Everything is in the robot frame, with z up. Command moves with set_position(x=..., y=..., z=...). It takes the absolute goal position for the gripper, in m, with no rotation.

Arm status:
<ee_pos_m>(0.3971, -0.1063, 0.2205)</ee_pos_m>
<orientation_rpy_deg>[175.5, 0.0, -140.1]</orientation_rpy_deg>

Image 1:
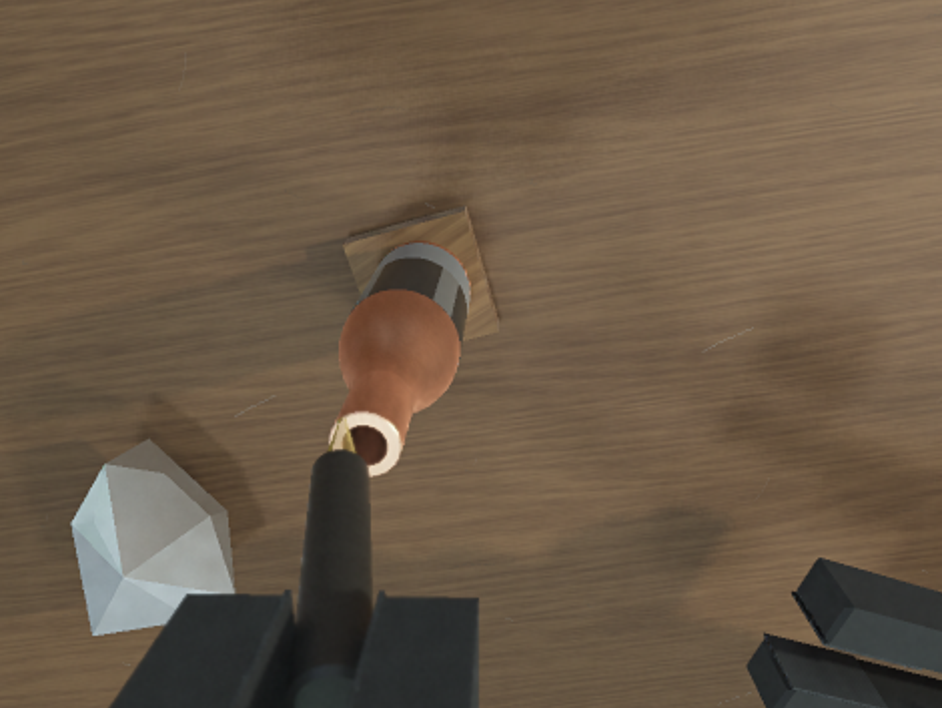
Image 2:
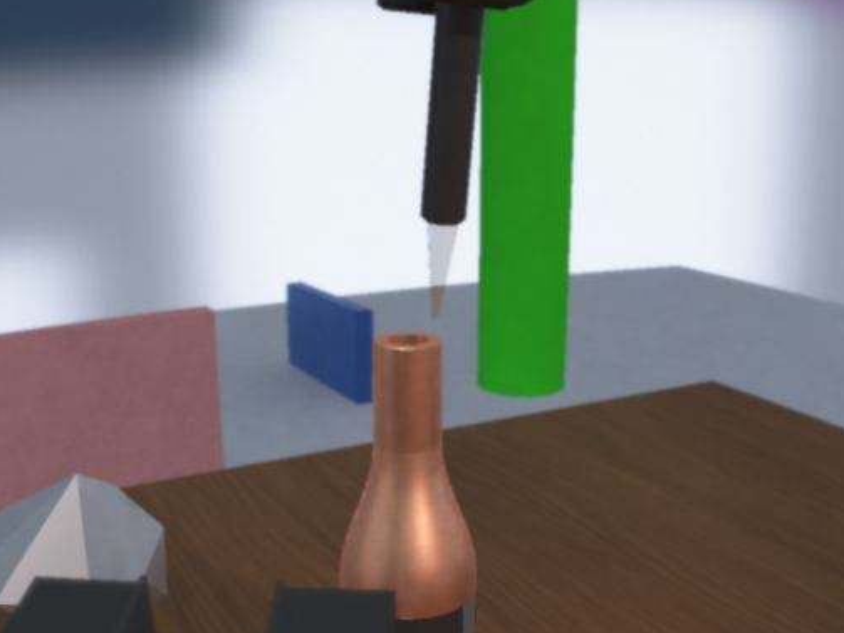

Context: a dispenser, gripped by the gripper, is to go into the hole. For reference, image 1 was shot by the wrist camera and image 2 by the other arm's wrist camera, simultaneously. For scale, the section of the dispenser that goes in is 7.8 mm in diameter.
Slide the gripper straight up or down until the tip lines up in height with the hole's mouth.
set_position(x=0.3971, y=-0.1063, z=0.2165)
